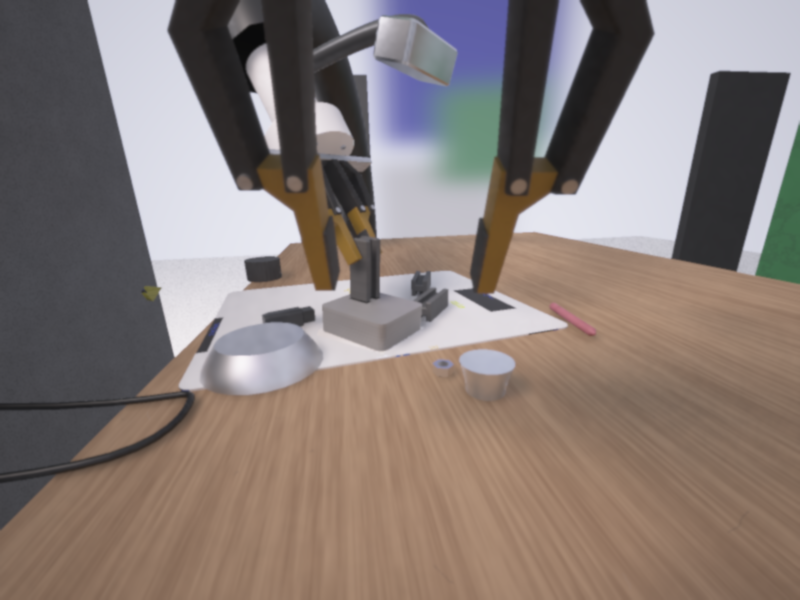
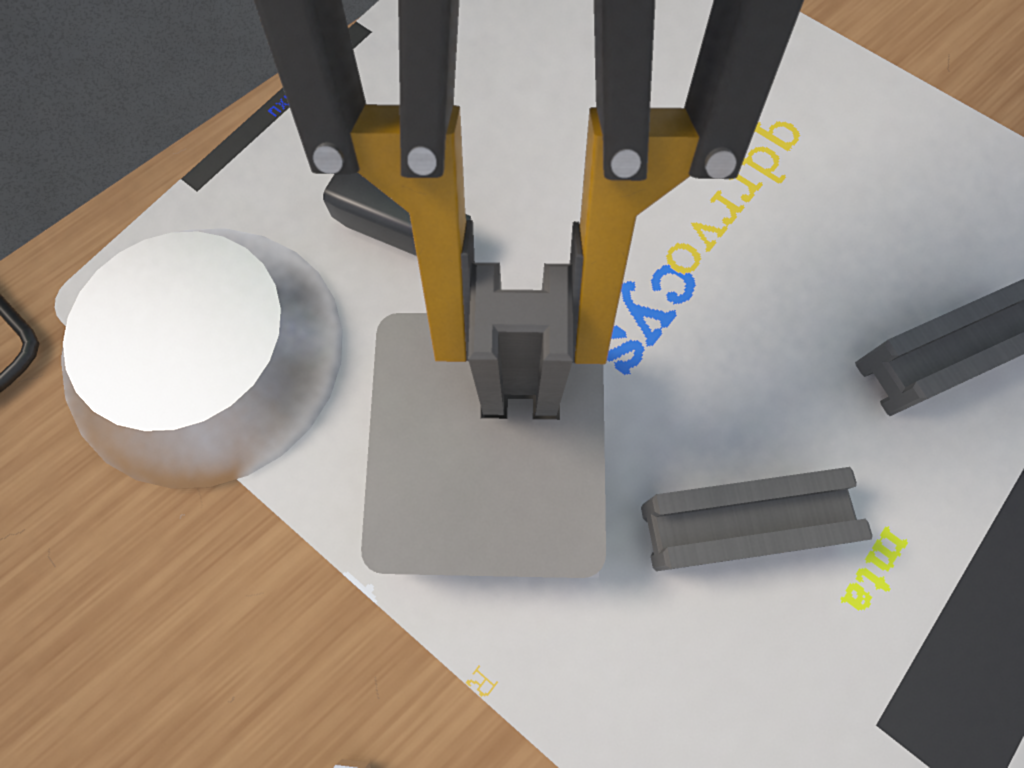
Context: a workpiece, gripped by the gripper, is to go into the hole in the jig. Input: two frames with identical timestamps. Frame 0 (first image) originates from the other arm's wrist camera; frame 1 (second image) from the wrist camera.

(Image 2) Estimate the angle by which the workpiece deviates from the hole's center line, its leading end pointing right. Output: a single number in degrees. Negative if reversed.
0
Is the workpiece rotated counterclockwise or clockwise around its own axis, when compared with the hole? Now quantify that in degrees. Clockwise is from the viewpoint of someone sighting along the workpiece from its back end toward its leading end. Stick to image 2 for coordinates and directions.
0°
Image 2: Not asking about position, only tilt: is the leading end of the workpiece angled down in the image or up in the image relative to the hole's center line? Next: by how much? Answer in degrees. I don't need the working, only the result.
0°
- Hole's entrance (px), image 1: (365, 298)
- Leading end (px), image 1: (365, 297)
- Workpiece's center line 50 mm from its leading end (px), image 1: (365, 244)
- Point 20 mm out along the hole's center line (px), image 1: (365, 277)
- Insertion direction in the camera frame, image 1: [-0.04, 0.94, 0.35]
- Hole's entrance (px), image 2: (520, 380)
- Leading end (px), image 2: (520, 380)
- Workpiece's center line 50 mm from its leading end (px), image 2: (521, 318)
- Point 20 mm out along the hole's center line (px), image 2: (521, 360)
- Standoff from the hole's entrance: 0 mm
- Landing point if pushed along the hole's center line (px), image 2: (520, 380)
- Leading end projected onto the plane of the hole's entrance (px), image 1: (365, 298)
